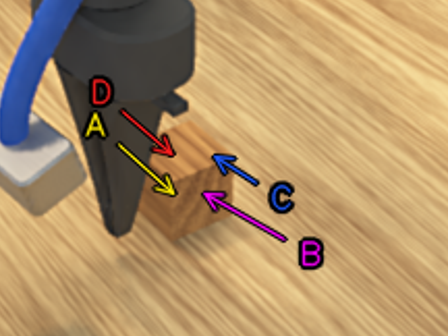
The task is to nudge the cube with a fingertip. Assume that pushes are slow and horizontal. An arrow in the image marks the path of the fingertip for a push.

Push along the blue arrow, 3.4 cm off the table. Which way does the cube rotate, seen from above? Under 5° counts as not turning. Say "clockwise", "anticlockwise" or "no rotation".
anticlockwise

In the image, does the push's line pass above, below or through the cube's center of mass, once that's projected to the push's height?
Above it

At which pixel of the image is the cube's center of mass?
[181, 180]

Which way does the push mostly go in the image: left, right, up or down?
left

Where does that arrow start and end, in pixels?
From [256, 182] to [215, 156]
